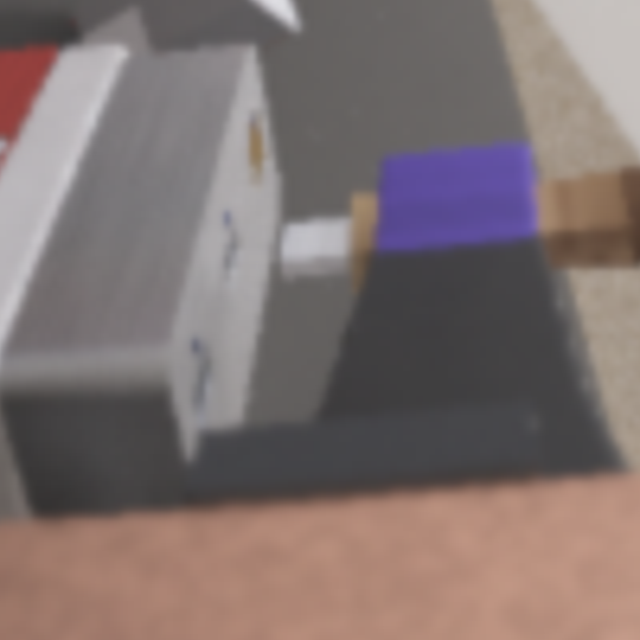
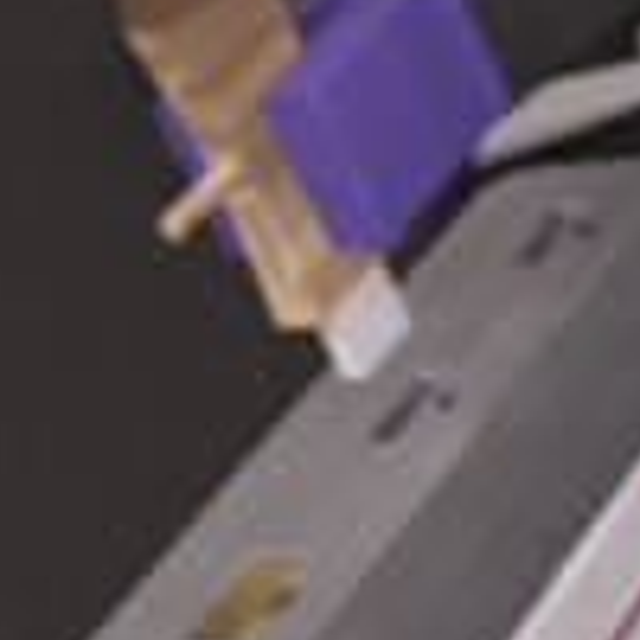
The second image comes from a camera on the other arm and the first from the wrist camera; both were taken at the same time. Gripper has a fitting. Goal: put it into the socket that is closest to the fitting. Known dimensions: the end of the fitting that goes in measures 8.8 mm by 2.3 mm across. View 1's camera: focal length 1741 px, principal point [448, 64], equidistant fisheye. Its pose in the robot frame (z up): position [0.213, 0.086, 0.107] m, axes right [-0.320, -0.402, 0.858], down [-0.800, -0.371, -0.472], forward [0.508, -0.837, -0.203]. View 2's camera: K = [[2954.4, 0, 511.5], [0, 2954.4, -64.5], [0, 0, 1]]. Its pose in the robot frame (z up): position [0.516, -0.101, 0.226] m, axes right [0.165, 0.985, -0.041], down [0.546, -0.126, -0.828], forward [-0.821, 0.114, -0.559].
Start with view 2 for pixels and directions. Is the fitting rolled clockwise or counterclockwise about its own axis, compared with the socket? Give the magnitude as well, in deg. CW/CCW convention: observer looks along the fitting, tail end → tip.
0°
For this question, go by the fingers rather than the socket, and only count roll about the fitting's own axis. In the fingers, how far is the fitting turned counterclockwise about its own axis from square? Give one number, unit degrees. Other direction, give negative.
0
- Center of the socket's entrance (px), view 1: [232, 255]
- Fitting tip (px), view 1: [284, 250]
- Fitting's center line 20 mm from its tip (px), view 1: [451, 234]
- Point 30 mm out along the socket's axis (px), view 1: [483, 231]
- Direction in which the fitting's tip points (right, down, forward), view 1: [-0.99, 0.10, 0.05]
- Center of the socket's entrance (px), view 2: [406, 404]
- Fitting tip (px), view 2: [379, 351]
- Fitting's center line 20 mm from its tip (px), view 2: [289, 176]
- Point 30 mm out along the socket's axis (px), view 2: [272, 142]
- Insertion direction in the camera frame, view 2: [0.40, 0.85, 0.33]
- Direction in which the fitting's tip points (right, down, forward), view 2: [0.40, 0.85, 0.33]
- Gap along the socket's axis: 6 mm
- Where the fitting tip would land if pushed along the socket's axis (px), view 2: [406, 404]
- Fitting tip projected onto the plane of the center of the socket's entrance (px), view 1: [232, 255]
